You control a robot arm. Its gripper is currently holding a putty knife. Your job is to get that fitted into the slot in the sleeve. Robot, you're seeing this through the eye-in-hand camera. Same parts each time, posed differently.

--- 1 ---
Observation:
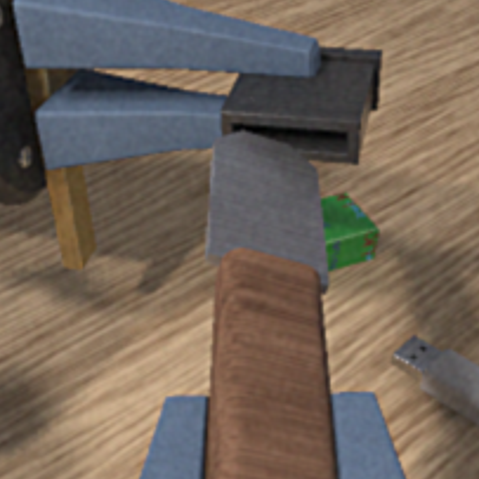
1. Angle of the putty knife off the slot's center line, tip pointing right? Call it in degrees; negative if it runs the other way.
-11

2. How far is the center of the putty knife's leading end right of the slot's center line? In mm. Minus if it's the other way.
-5

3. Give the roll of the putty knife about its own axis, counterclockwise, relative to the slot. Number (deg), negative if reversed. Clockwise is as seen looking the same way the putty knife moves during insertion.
-19

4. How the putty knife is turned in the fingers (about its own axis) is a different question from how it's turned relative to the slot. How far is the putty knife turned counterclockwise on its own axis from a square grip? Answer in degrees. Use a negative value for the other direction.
-19
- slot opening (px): (289, 139)
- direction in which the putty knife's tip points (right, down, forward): [-0.03, -0.69, 0.73]

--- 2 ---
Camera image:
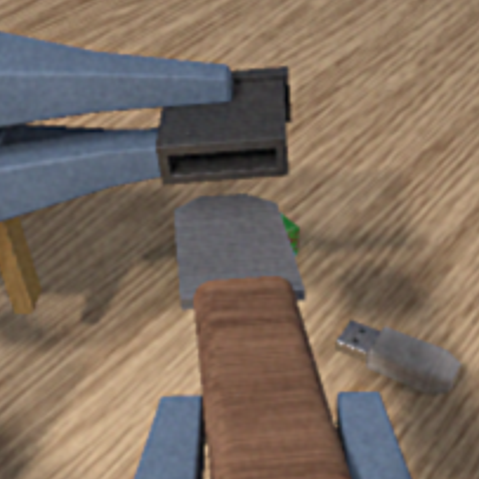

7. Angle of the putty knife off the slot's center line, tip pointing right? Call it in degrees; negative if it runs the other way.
-5

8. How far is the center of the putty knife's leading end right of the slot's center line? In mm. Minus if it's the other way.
0

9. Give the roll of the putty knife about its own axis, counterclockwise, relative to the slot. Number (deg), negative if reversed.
-4

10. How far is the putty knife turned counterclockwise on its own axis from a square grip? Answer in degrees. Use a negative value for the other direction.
0
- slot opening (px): (223, 162)
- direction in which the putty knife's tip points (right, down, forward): [-0.13, -0.56, 0.82]

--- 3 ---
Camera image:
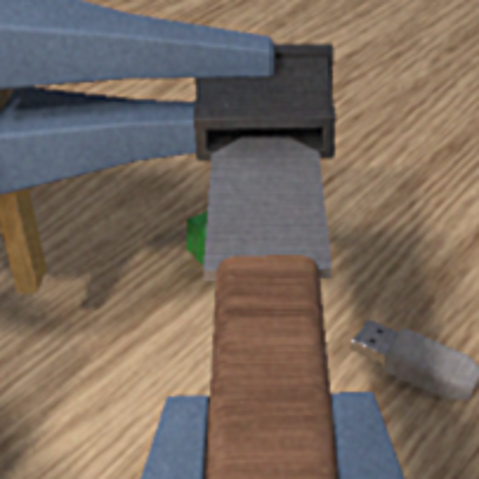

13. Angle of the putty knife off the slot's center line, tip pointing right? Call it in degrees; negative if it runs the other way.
0

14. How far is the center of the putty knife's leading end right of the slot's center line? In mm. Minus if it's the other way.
0

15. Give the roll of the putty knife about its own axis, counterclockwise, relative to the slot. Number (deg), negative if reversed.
0

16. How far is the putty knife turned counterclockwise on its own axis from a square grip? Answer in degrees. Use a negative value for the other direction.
0
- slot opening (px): (265, 139)
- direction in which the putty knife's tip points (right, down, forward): [-0.03, -0.69, 0.73]

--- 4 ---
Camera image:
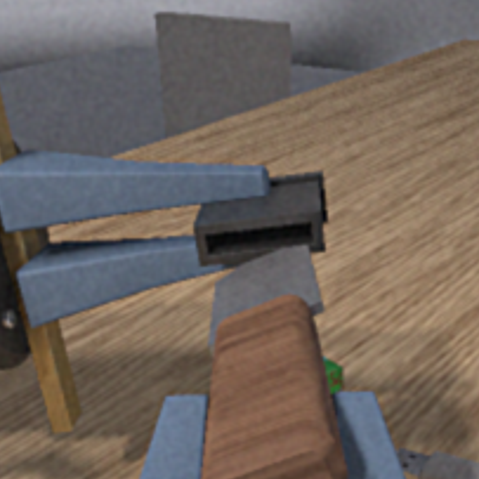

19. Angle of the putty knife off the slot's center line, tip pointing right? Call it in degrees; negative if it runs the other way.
-2

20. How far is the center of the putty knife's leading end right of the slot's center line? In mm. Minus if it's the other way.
1

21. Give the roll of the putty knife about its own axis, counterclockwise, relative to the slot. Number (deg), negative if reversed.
15

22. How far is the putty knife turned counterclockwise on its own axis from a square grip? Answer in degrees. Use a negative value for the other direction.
21
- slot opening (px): (259, 239)
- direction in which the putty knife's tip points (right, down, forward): [-0.04, -0.40, 0.91]

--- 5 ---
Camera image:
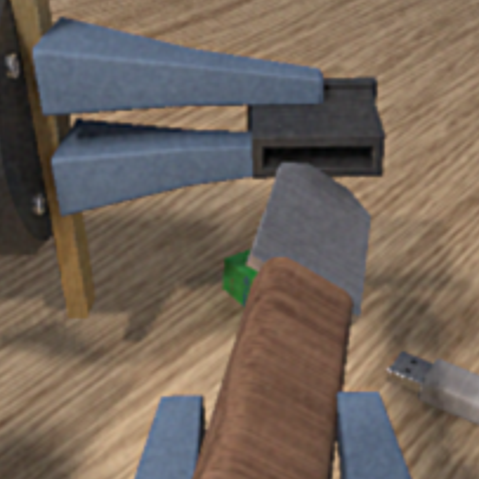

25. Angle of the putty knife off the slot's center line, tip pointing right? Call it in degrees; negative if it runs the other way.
8

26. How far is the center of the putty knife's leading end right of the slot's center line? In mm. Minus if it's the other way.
2

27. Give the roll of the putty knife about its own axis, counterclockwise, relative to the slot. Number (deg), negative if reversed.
-30

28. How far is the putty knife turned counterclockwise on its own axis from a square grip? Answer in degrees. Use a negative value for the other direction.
-30
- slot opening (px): (318, 157)
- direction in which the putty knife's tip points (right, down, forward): [0.12, -0.60, 0.79]

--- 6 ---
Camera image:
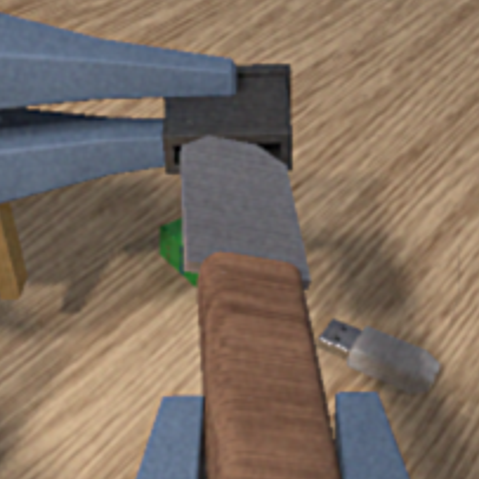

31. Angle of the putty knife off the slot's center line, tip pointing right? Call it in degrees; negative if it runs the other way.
-3

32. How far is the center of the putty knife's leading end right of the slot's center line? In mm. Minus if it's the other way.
1

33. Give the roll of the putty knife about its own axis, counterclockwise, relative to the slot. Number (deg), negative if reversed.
-15

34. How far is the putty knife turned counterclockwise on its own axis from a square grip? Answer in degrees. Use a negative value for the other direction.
-15
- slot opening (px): (228, 154)
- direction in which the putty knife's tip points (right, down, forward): [-0.11, -0.68, 0.73]

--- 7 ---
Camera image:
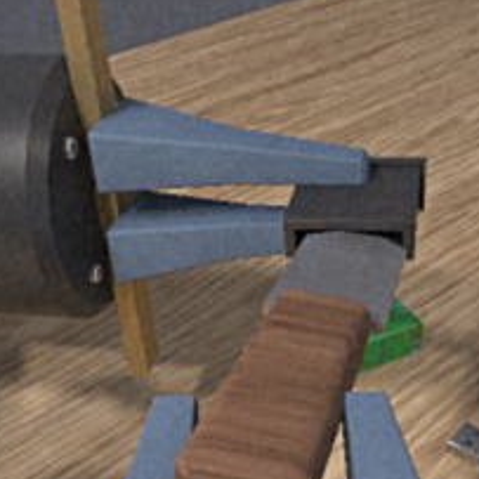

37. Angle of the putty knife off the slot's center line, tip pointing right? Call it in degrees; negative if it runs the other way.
5

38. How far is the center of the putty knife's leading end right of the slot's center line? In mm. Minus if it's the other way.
3

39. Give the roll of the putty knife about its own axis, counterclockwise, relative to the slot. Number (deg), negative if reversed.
-7

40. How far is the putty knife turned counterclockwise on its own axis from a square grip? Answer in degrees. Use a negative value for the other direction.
-6
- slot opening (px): (348, 240)
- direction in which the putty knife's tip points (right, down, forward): [0.21, -0.46, 0.86]

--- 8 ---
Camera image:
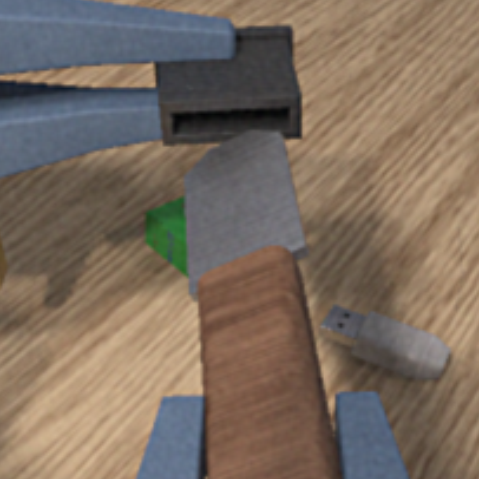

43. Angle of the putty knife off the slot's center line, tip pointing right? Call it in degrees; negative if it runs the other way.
0

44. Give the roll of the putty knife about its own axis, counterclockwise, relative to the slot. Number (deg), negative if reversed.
23

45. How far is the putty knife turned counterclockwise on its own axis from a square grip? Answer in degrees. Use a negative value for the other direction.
23
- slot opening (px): (231, 121)
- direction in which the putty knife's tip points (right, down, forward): [-0.10, -0.68, 0.72]
